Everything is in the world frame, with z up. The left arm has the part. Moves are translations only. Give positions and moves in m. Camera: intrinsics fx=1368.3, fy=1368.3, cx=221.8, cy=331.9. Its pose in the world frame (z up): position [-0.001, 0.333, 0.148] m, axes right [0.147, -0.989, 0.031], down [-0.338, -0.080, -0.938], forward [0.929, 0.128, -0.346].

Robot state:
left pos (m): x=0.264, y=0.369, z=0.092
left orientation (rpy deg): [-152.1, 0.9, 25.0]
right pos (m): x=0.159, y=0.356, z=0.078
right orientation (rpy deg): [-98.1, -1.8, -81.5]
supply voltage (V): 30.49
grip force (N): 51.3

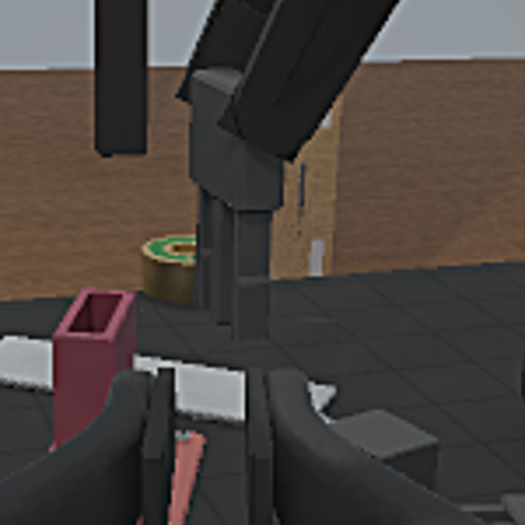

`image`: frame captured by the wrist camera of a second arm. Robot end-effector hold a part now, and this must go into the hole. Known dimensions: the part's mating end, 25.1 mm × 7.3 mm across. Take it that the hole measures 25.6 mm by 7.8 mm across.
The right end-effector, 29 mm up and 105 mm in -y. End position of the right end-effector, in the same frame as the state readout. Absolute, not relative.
x=0.159, y=0.251, z=0.107
